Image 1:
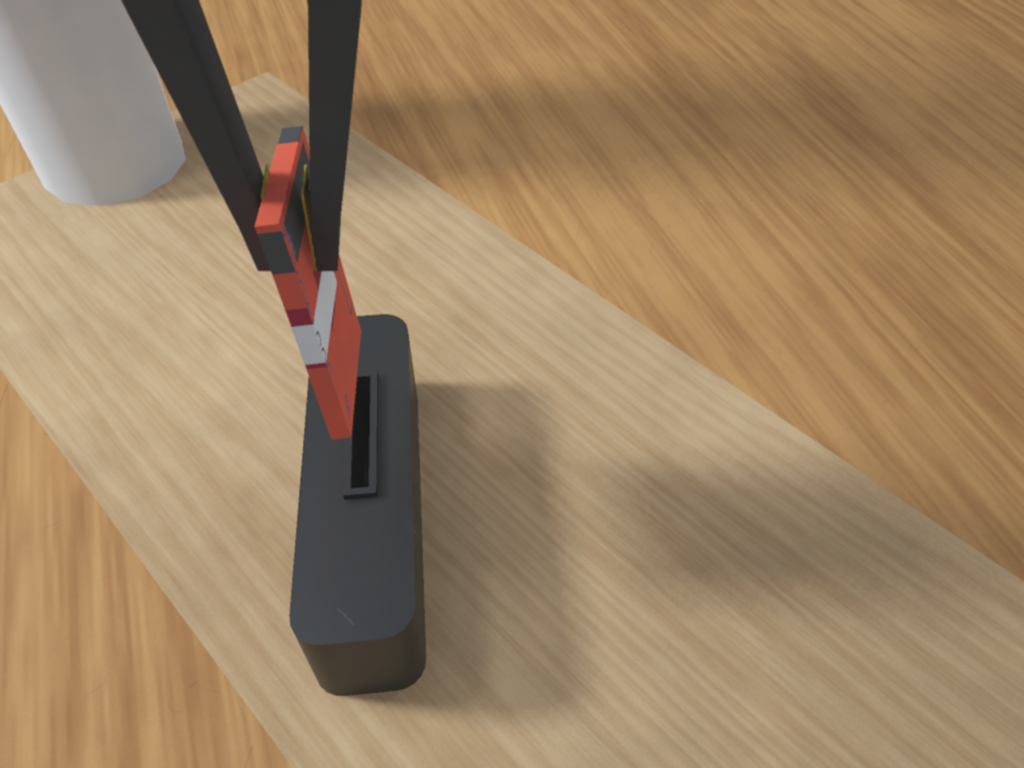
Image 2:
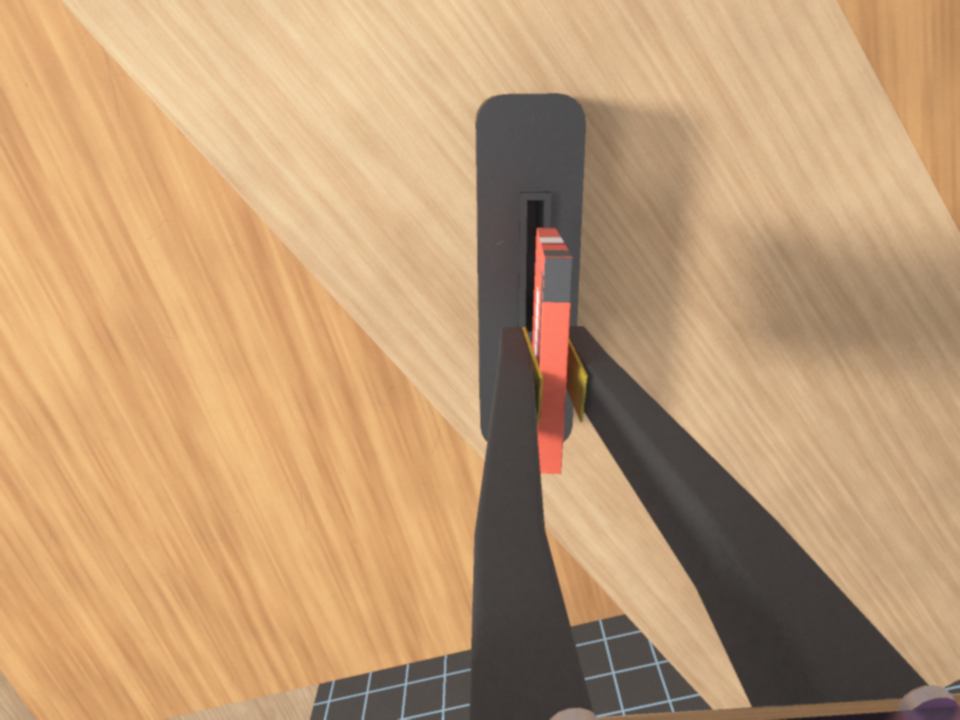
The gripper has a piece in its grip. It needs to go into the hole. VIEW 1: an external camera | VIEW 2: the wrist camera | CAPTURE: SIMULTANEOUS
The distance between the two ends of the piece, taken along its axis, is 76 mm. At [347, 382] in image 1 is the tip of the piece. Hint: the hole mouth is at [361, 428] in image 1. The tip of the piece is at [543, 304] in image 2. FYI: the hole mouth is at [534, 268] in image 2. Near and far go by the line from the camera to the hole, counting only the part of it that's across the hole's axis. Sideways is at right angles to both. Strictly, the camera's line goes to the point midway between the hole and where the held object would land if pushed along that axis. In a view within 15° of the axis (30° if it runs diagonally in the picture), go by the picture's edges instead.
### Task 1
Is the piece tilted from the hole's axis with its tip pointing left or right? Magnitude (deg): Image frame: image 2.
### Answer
Right, 2.0°
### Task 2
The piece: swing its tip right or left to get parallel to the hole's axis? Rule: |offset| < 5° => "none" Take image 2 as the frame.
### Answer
none
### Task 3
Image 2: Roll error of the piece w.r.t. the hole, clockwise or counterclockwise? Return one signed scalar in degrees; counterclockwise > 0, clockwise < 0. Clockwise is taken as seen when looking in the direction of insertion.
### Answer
-1.4
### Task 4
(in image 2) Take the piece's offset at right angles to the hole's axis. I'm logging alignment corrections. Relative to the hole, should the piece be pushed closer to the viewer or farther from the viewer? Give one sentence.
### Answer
It should be pushed closer to the viewer.
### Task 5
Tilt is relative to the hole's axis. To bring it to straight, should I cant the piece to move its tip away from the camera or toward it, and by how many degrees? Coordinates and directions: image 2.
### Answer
Tip toward the camera, 7.0°
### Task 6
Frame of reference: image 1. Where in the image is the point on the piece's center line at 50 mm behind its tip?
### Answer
[307, 255]
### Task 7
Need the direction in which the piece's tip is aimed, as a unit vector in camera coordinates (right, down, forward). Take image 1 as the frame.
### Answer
[0.09, 0.71, 0.70]
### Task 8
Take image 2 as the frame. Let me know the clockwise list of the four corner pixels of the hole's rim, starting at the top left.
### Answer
[526, 200], [544, 199], [541, 331], [525, 332]
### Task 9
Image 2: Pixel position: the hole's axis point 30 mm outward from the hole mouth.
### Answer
[542, 290]
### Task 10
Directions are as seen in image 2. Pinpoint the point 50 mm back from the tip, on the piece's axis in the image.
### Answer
[548, 341]
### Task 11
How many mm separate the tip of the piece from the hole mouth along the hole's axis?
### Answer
31.3 mm
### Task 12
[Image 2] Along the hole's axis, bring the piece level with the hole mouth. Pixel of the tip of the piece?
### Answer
[534, 280]
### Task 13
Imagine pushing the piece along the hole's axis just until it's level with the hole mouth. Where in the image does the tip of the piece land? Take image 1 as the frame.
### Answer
[361, 439]
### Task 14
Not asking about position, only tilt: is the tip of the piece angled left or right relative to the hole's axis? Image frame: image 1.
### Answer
Right
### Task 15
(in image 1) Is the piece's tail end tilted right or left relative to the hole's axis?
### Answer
Left
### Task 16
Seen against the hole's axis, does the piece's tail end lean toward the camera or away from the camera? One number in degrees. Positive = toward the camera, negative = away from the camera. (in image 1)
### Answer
-6.5
